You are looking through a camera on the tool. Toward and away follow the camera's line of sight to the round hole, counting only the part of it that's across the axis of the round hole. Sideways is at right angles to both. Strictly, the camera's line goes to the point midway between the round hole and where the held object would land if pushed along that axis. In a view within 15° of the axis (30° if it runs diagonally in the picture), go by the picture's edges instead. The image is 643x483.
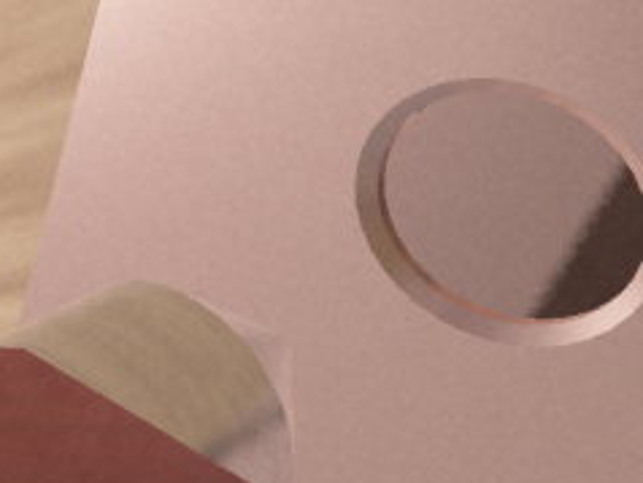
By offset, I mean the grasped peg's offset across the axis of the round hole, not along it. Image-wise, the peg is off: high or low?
High

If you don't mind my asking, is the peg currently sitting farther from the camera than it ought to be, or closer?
farther

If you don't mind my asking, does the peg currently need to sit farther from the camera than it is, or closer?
closer

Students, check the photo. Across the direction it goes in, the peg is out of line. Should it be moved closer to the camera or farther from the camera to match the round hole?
Closer

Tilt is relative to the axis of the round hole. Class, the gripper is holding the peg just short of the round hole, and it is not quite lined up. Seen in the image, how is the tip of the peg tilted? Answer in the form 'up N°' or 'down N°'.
down 3.1°

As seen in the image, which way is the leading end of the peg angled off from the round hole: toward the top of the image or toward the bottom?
bottom

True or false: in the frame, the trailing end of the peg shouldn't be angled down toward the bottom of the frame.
False
